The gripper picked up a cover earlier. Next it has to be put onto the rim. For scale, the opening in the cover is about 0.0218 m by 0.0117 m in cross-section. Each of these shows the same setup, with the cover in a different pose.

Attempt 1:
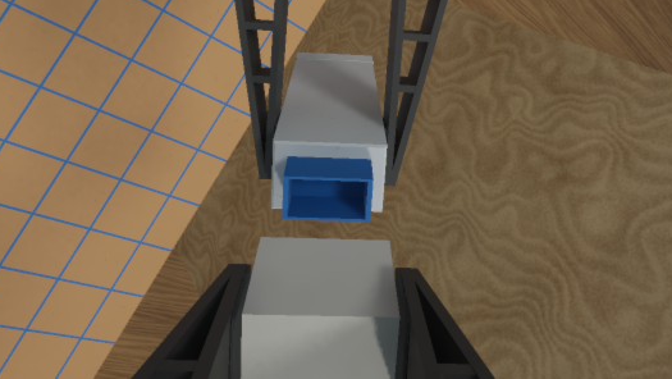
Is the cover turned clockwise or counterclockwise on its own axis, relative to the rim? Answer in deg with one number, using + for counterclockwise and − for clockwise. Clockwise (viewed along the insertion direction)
0

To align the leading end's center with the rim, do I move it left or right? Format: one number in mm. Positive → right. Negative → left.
0

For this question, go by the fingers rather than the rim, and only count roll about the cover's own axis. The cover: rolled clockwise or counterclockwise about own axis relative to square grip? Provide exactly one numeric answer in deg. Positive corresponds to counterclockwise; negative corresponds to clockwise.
0

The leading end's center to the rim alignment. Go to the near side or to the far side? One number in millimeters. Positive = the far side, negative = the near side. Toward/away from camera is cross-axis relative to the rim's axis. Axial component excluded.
0
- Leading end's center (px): (323, 271)

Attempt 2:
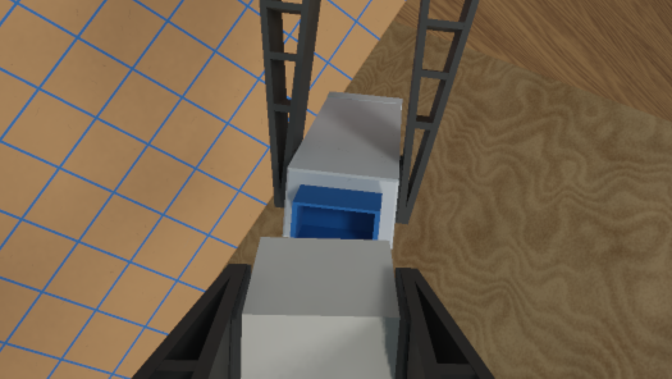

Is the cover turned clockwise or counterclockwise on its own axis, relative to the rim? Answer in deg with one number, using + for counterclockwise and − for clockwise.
1

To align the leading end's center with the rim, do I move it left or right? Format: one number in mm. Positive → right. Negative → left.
0

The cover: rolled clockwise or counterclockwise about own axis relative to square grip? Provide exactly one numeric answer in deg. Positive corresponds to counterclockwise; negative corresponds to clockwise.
0

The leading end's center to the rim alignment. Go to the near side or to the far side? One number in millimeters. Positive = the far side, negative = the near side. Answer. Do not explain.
5
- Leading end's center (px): (323, 271)

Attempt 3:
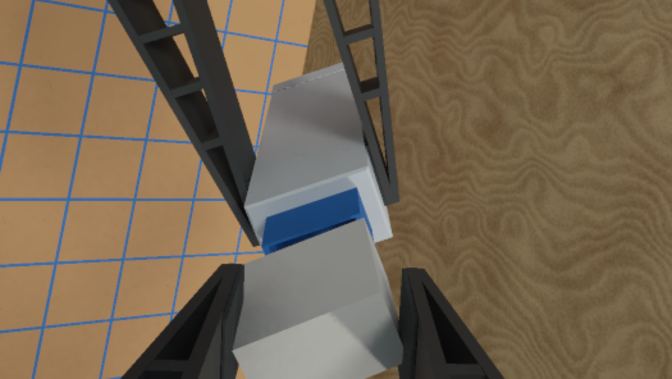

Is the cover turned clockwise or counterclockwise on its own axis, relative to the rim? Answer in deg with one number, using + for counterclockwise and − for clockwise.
1

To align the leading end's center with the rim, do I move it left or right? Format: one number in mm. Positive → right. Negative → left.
1

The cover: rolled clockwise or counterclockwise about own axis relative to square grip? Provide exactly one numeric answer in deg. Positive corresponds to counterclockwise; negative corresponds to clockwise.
22

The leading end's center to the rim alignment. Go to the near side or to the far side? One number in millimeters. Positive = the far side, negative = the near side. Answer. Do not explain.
2
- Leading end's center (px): (316, 270)

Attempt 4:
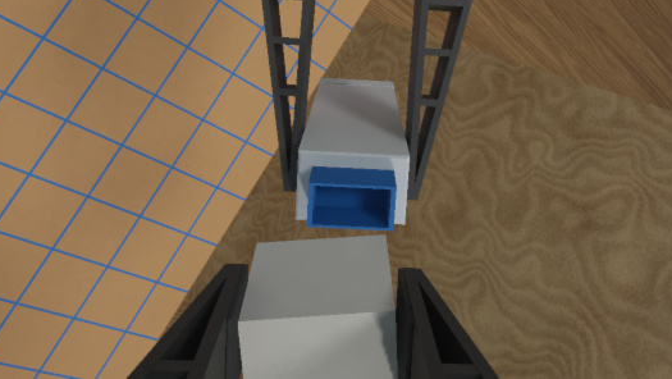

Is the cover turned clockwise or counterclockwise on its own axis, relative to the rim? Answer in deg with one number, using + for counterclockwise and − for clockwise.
6

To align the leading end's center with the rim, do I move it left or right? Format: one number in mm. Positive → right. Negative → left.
5

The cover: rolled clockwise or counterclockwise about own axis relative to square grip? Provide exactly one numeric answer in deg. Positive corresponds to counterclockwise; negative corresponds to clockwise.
6

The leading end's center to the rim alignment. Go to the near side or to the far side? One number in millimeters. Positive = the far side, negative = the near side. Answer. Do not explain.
0
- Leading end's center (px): (323, 271)
